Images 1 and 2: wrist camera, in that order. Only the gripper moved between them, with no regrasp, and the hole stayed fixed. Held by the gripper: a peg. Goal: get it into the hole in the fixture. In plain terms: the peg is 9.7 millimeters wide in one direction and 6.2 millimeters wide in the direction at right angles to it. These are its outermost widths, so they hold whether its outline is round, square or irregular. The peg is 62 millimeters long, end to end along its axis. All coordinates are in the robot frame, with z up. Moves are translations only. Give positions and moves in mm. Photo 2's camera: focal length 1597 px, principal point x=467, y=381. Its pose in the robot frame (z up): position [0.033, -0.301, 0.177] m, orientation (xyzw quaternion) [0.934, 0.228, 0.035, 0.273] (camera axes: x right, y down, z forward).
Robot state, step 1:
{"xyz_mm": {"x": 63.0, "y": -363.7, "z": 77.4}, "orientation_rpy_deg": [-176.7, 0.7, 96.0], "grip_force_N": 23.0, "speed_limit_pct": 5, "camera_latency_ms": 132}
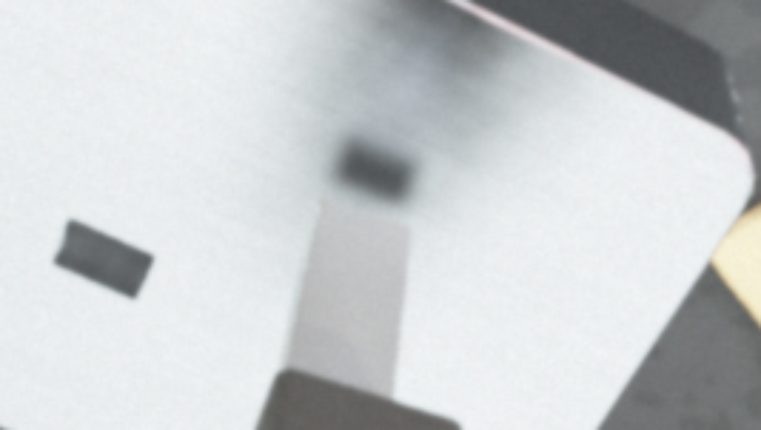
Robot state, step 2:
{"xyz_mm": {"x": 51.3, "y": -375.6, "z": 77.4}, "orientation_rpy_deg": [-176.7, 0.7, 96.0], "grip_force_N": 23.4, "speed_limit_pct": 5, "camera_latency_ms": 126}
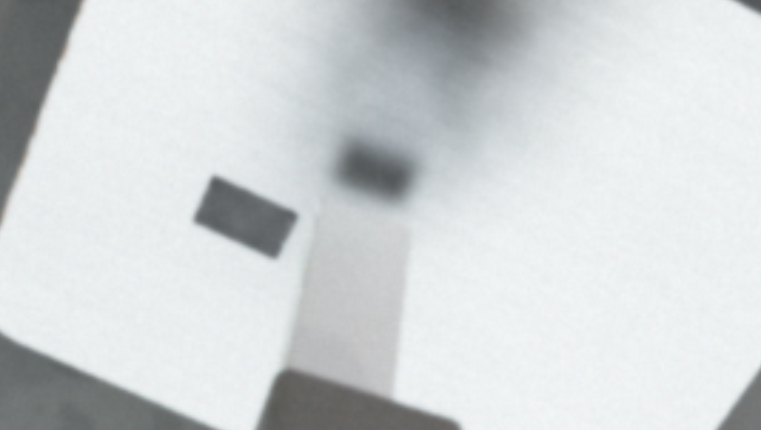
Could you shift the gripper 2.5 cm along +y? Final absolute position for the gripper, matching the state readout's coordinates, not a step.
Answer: {"x": 51.3, "y": -350.6, "z": 77.4}
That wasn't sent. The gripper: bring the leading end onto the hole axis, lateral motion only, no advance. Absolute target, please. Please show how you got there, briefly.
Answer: Now at {"x": 51.3, "y": -375.6, "z": 77.4}
Move by {"x": -10.7, "y": -7.5, "z": 0.0}
x: 51.3 - 10.7 = 40.6
y: -375.6 - 7.5 = -383.1
z: 77.4 + 0.0 = 77.4
Answer: {"x": 40.6, "y": -383.1, "z": 77.4}
